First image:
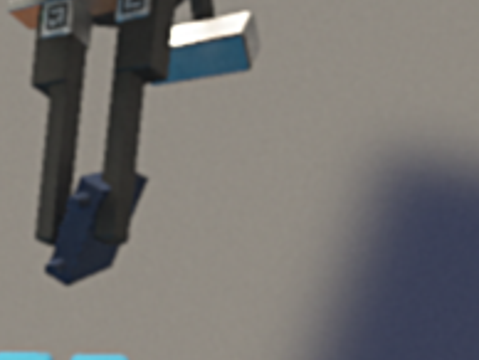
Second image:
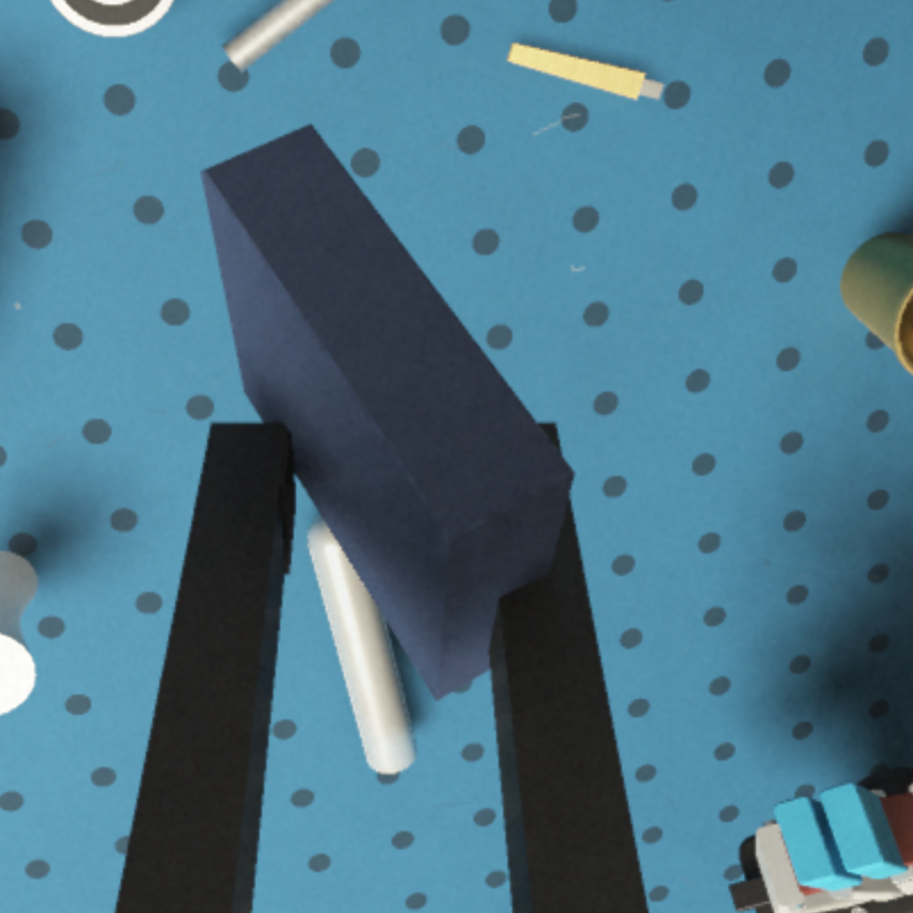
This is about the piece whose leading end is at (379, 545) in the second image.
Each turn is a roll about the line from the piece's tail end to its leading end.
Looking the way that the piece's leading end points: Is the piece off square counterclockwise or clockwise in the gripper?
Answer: Counterclockwise
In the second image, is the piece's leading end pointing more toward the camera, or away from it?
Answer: Away
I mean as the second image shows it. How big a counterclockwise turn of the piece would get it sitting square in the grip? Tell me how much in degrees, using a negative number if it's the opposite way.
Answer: -31
